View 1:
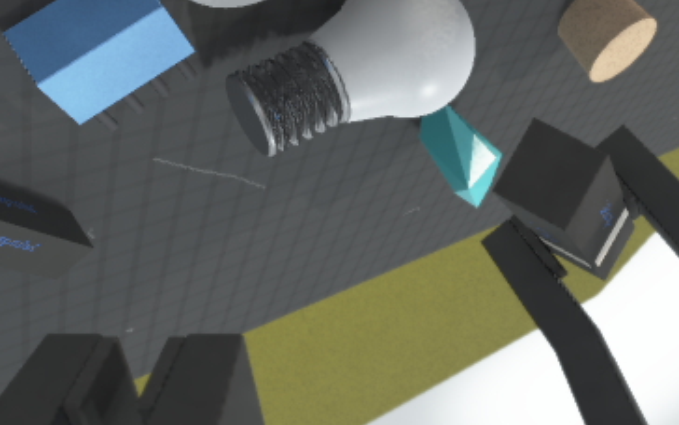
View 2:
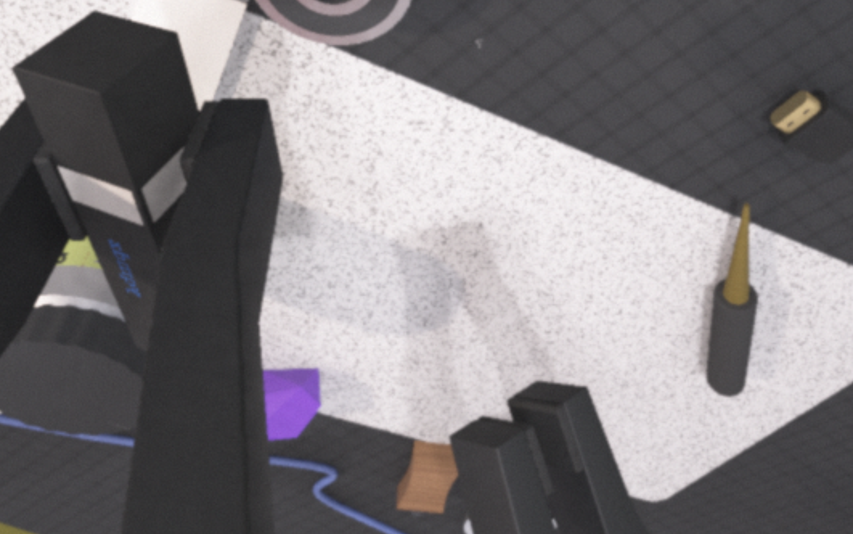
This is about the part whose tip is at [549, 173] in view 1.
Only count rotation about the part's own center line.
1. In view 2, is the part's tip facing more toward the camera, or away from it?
Away

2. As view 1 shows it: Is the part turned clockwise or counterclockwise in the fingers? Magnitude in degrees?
22.0° counterclockwise

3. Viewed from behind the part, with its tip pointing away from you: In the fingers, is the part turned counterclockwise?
No

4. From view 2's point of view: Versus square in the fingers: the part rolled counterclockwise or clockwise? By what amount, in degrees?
22.0° clockwise

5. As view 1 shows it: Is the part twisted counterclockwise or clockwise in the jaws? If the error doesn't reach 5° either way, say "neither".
Counterclockwise
